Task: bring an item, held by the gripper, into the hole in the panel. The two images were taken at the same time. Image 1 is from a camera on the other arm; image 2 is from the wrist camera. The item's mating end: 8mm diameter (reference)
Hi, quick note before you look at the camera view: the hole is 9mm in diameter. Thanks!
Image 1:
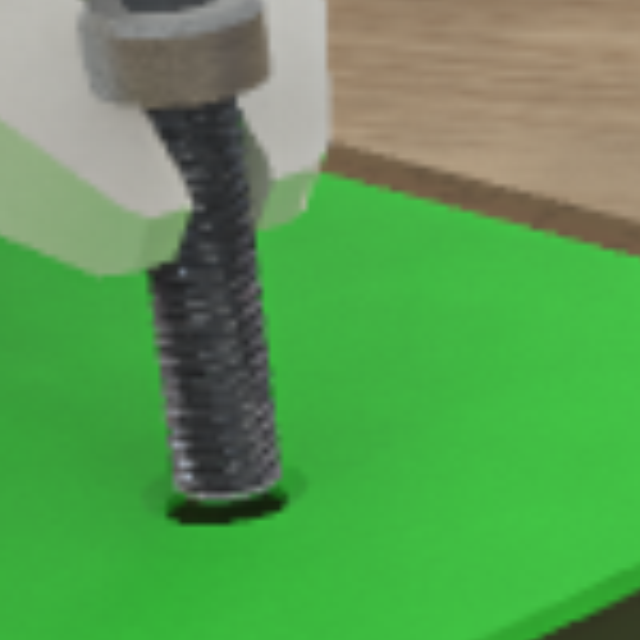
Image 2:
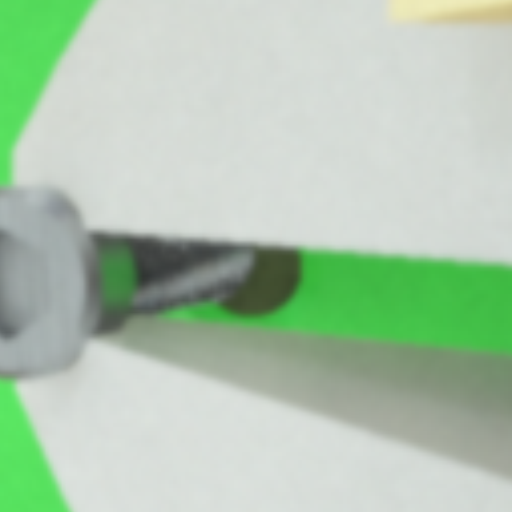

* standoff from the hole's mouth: 2 mm
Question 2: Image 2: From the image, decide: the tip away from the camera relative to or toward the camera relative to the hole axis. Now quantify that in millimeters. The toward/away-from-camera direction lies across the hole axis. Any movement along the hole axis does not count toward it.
away, 2 mm
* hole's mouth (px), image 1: (224,490)
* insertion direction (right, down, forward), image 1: [0.03, 0.92, 0.40]
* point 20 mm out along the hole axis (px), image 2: (160,293)
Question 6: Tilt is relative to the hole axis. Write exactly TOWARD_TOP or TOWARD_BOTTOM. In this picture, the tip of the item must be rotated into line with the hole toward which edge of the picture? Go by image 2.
TOWARD_TOP
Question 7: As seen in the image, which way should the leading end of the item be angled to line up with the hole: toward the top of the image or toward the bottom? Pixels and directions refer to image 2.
top
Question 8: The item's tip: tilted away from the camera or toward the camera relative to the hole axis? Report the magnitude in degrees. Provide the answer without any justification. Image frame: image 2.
toward, 1 degree
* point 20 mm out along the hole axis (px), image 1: (196,228)
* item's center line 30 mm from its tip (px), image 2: (43,278)
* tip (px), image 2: (206,255)
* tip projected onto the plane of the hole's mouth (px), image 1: (230,504)
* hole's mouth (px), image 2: (242,267)
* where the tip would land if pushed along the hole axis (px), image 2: (213,253)
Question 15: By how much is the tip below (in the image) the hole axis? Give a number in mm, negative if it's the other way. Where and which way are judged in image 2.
-2
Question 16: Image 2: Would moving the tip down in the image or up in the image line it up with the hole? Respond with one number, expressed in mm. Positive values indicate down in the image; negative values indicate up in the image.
2
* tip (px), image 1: (228,480)
